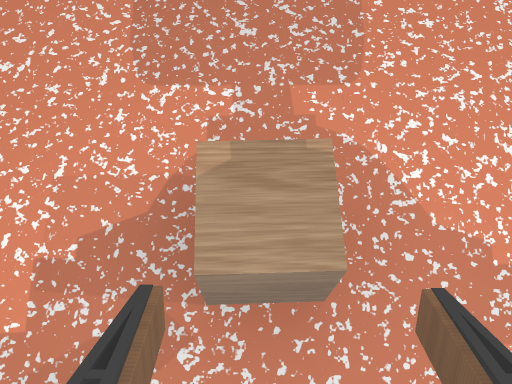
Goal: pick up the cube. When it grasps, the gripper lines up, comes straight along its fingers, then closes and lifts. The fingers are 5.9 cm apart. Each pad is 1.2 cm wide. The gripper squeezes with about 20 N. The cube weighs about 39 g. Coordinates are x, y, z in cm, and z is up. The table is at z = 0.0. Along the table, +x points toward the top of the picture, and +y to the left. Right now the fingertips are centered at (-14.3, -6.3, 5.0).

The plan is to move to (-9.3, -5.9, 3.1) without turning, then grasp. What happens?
It's held firmly, and lifts cleanly.

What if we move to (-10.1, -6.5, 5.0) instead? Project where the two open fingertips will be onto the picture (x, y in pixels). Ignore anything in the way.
(184, 150) and (403, 153)

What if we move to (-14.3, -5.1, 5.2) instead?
(112, 305) and (369, 308)
